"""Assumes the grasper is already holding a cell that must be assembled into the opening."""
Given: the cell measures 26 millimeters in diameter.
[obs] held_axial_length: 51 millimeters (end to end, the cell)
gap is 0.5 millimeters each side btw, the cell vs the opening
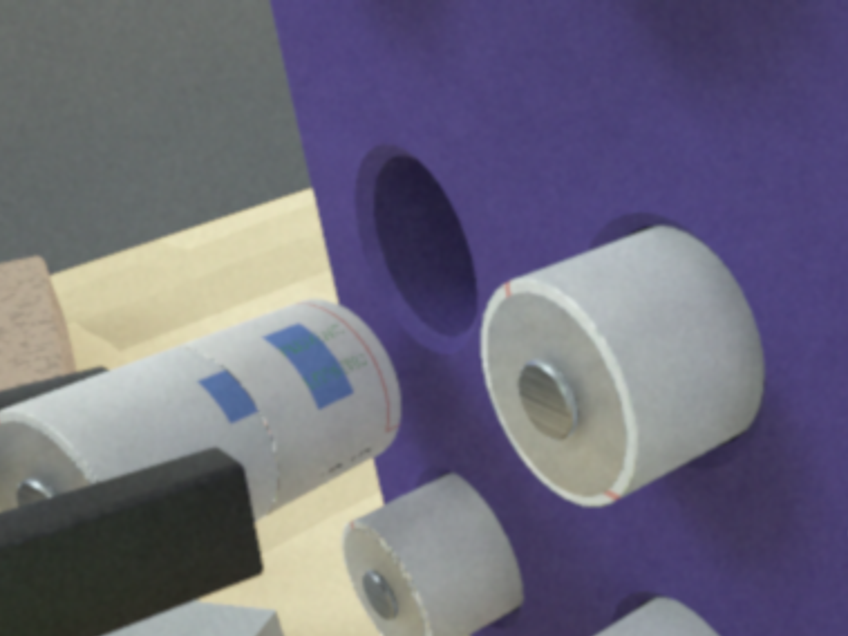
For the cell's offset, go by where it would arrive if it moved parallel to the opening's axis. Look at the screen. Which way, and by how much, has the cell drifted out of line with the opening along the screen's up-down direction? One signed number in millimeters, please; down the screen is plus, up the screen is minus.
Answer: +13.6 mm
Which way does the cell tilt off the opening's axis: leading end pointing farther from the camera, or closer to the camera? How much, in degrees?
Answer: Farther, 18°
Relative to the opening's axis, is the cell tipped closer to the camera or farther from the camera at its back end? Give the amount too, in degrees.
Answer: Closer, 18°
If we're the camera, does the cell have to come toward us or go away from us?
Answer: toward us
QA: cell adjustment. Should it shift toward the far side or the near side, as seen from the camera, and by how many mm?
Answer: Near side, 16.0 mm
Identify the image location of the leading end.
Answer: (337, 380)
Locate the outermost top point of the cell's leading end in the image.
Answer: (302, 300)
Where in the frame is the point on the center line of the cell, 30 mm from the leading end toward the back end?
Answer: (182, 451)
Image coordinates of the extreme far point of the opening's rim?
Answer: (375, 270)
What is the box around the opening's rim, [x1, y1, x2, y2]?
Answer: [362, 158, 468, 340]
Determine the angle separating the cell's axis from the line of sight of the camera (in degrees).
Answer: 49°
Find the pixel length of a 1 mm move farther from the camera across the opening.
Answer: 3.3
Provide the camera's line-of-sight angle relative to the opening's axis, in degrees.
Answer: 61°
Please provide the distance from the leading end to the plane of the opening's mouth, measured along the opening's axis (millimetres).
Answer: 12.0 mm
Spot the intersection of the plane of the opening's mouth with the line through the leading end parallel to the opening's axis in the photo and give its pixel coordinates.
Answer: (402, 354)
